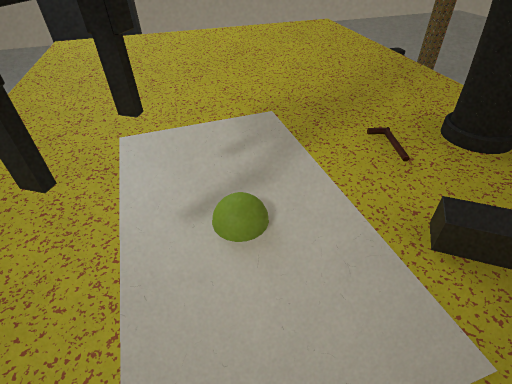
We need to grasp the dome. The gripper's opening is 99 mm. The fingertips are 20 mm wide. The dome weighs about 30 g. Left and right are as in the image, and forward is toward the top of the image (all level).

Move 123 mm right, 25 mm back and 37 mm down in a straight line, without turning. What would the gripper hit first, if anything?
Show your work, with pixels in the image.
Path of the gripper's tip: [93, 145] to [248, 198]
Height above the table: 99 mm to 62 mm
Nothing is in the way.
Answer: Nothing
